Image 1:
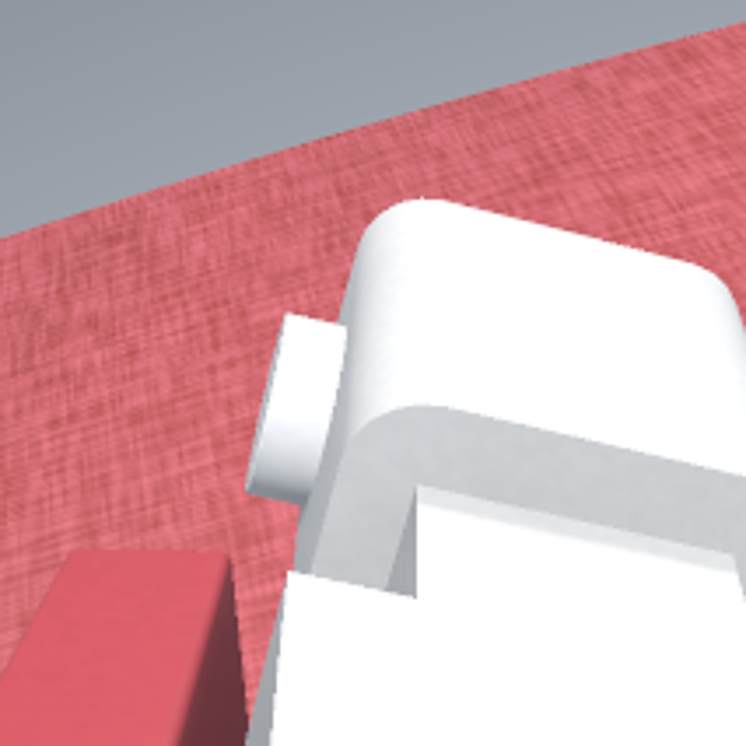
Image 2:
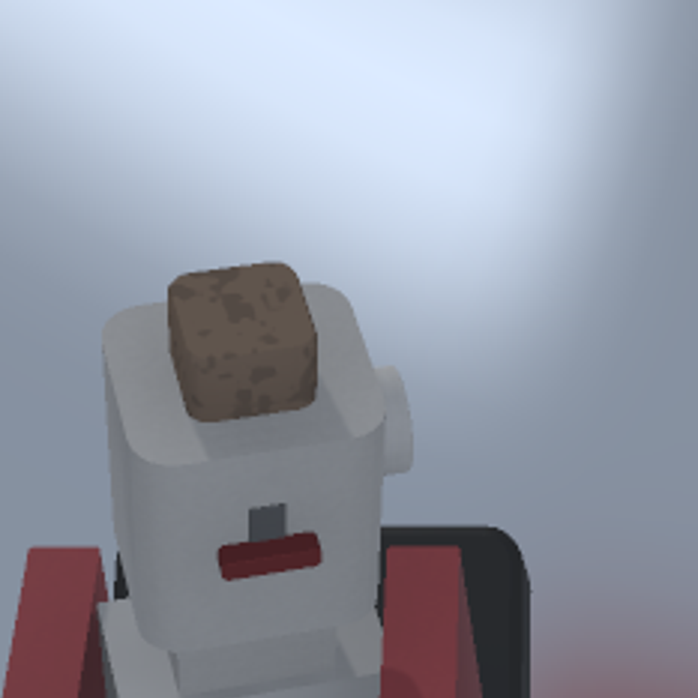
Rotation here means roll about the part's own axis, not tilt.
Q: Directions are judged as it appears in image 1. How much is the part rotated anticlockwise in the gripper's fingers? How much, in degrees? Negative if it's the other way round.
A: -16
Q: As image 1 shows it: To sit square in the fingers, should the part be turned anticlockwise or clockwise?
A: Anticlockwise
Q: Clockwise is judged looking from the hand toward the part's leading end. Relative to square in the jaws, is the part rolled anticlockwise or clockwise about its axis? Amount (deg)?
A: 16° clockwise
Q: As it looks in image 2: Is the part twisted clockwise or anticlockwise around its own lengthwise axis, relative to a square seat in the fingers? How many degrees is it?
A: 16° anticlockwise
